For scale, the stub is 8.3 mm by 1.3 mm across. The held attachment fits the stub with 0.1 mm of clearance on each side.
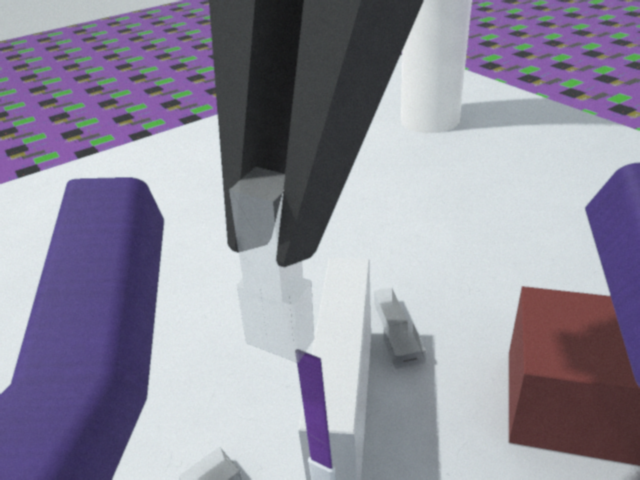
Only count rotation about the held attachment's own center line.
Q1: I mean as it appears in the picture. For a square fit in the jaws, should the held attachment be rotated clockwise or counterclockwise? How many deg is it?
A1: 0.0°

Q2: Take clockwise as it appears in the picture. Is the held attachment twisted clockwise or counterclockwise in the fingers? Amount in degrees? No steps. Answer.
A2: 0.0°

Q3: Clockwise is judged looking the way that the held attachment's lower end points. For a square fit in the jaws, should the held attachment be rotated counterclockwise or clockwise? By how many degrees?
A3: 0.0°
